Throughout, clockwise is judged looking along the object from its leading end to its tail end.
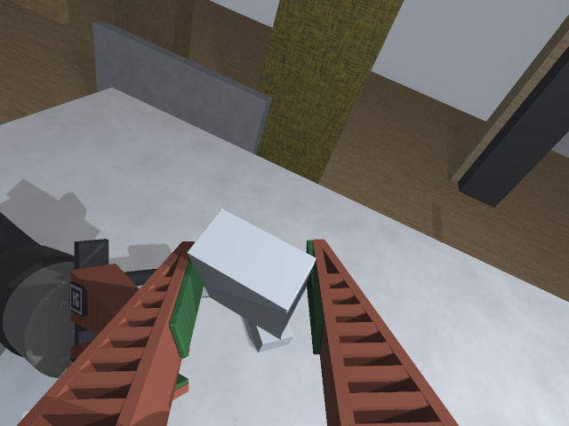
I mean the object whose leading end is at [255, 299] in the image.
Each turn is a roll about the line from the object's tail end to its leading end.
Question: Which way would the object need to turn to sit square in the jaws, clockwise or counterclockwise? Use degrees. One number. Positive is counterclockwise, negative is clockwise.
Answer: -30
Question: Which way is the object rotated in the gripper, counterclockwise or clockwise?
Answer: counterclockwise
